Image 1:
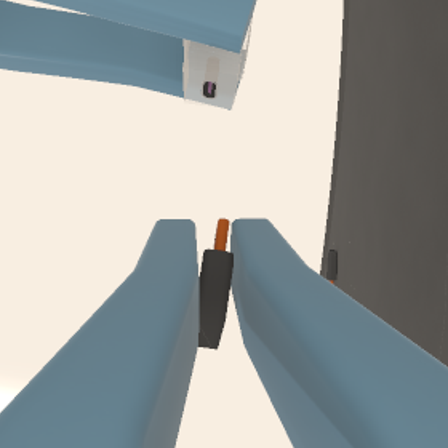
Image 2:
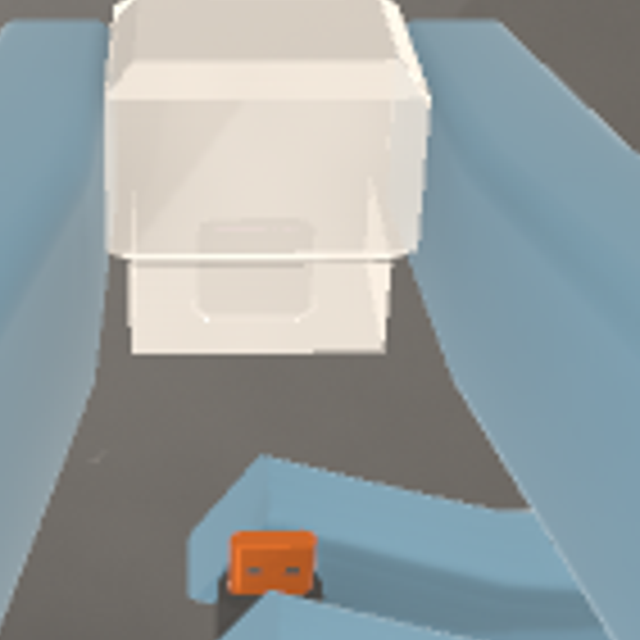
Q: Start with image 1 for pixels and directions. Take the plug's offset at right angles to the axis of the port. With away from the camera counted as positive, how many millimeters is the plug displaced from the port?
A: -3.2 mm
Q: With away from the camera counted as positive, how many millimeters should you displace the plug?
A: 3.2 mm
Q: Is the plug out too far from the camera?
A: No
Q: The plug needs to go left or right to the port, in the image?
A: Left
